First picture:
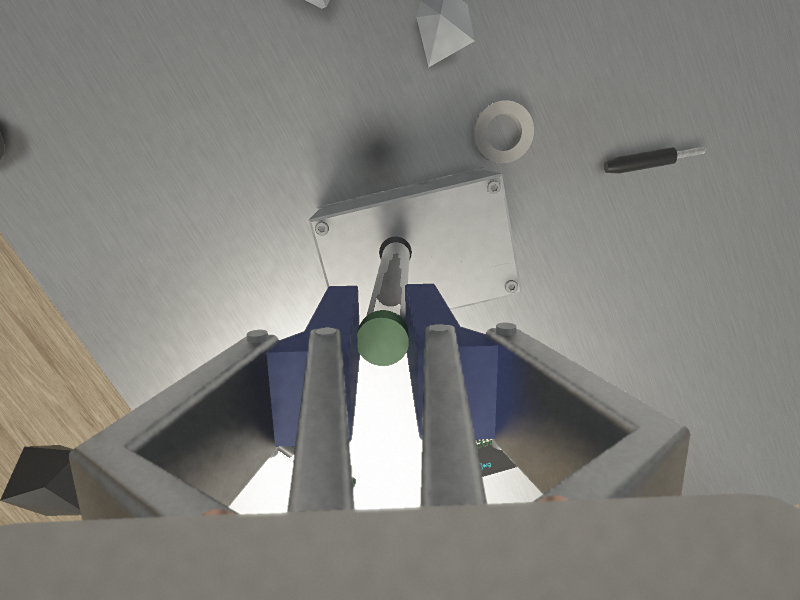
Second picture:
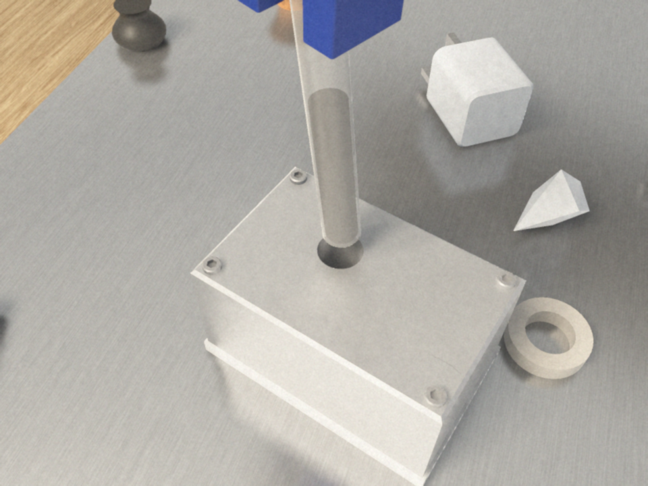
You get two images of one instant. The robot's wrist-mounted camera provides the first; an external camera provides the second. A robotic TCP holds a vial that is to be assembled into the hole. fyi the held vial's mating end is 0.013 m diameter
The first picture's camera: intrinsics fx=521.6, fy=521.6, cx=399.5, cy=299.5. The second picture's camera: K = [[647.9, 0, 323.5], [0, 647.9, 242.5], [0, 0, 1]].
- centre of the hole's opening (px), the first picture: (395, 252)
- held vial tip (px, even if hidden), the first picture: (396, 255)
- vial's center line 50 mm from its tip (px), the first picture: (391, 287)
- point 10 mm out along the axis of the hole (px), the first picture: (396, 256)
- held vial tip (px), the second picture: (342, 234)
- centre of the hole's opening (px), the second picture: (340, 250)
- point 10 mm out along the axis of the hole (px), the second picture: (341, 231)
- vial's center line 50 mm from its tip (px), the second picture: (330, 118)
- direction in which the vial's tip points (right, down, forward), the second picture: [0.09, 0.63, 0.77]
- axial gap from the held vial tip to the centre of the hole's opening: 8.6 mm
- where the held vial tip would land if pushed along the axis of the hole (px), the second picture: (341, 249)
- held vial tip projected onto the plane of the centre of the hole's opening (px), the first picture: (395, 251)
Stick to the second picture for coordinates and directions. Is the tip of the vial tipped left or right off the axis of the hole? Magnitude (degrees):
right, 6°
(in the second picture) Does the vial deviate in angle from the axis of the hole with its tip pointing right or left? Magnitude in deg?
right, 6°
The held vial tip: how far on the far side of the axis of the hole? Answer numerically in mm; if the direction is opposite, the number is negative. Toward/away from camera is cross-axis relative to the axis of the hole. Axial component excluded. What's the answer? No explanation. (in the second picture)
0.2
